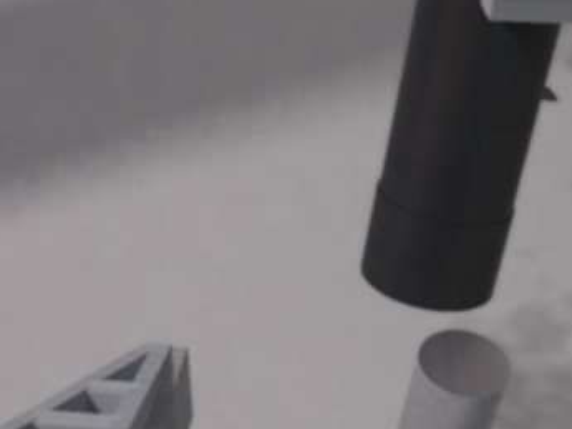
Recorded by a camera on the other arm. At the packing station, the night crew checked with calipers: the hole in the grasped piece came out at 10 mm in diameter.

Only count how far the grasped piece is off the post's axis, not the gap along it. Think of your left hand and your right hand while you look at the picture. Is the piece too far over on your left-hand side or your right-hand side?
It's too far over on the left-hand side.

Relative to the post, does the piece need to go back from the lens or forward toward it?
Forward toward the lens, 8 mm.

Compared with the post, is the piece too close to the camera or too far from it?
Too far

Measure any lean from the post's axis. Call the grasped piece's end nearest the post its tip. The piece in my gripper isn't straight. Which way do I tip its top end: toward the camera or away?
Toward the camera.

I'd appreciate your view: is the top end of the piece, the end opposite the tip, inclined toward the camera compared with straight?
No

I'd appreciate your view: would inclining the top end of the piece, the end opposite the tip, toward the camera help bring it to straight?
Yes
